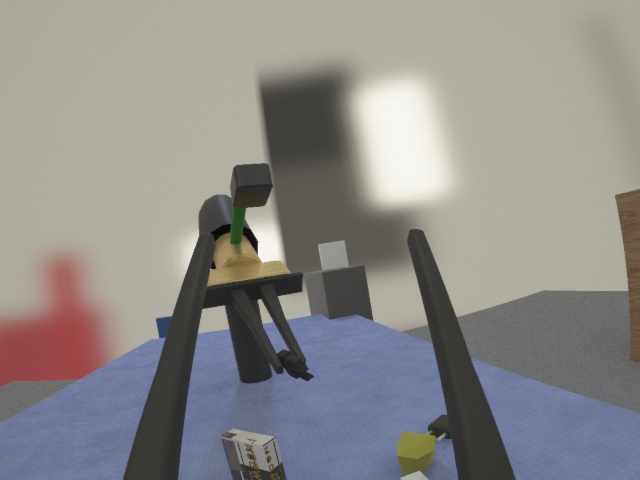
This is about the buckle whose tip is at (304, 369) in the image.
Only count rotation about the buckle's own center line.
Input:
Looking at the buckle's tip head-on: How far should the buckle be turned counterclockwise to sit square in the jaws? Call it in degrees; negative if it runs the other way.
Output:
-22
